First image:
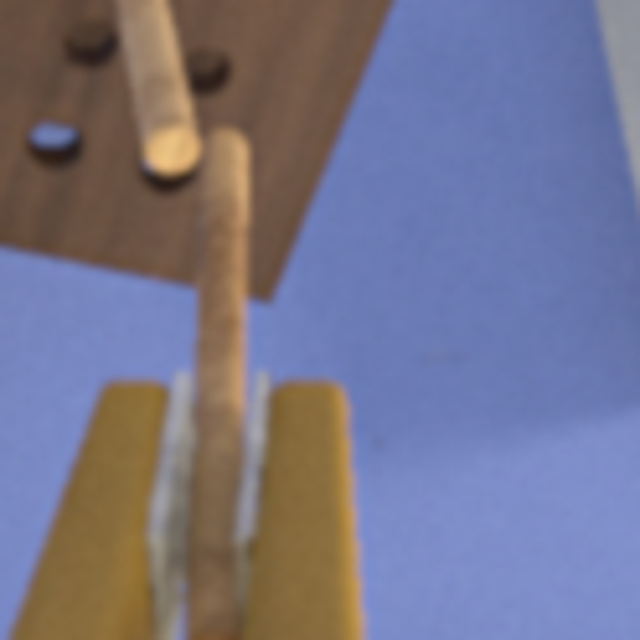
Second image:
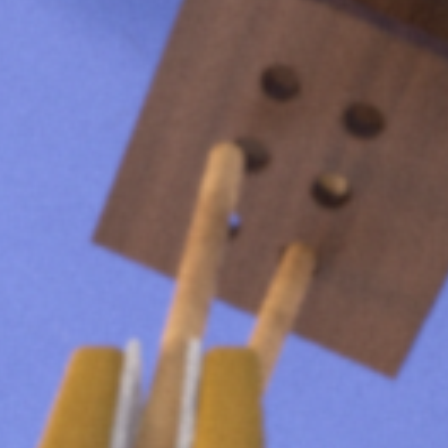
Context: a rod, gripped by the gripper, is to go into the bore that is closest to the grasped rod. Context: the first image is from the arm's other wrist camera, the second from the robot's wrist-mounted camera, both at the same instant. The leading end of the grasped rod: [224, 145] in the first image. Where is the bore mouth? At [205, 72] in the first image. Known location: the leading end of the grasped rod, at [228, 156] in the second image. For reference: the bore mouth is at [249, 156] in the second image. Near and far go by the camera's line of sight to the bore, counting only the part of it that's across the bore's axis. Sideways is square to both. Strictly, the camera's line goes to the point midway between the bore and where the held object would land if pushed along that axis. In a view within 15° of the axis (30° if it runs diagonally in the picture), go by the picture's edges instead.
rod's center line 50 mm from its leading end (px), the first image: [216, 493]
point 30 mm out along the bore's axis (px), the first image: [246, 241]
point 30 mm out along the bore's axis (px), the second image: [184, 284]
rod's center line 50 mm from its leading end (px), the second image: [166, 406]
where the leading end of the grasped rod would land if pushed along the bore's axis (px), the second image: [242, 128]
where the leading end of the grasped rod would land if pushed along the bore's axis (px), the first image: [215, 107]
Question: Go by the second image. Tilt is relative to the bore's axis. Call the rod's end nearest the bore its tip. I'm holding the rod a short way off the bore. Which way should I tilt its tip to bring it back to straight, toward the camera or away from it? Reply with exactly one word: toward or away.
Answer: toward
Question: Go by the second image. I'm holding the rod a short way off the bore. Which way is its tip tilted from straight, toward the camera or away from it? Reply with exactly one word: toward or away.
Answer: away
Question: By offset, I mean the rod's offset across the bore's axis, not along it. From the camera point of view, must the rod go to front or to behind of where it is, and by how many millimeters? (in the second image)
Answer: To behind, 3 mm
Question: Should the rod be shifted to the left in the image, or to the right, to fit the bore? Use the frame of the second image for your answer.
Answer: It should be shifted to the right.
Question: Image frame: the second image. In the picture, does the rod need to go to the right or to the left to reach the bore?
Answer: It needs to go to the right.
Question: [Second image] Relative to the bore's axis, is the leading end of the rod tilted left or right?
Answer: left
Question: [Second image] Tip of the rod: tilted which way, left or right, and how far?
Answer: 7° to the left
